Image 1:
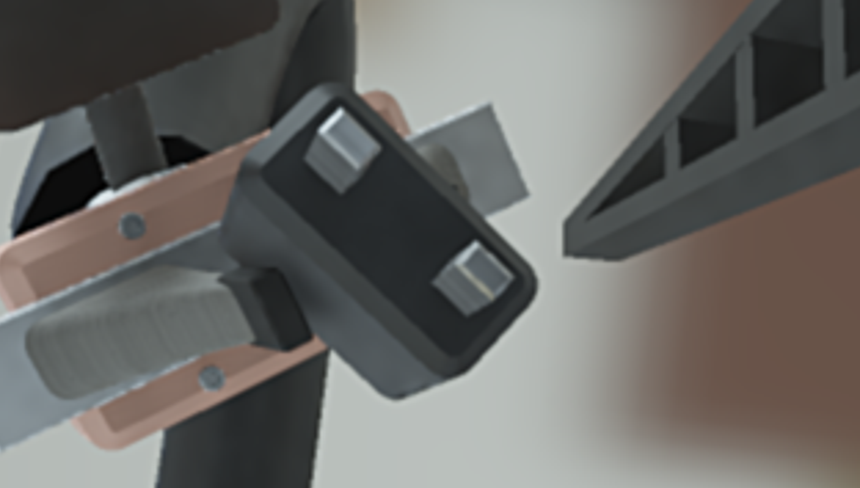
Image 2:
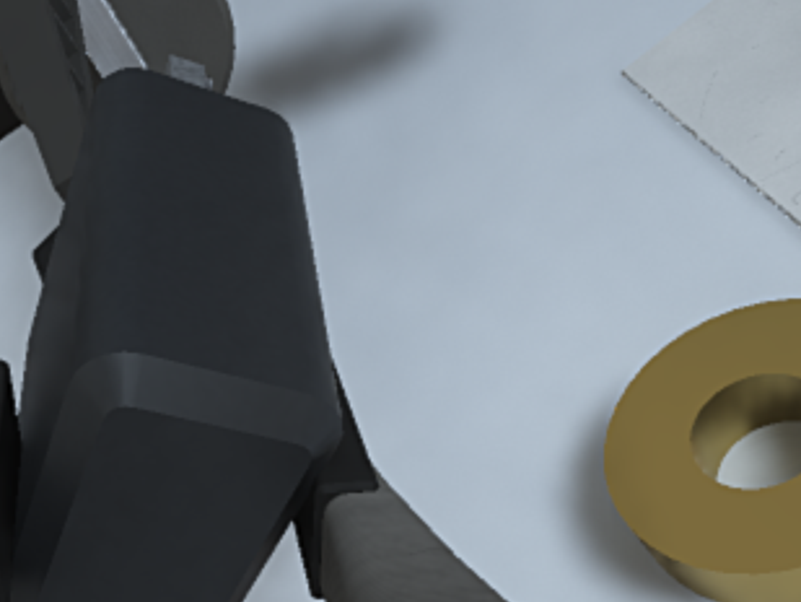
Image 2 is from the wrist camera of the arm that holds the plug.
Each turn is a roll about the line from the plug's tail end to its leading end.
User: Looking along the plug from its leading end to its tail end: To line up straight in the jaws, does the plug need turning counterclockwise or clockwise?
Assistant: Clockwise
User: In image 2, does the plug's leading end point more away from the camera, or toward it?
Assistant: Away
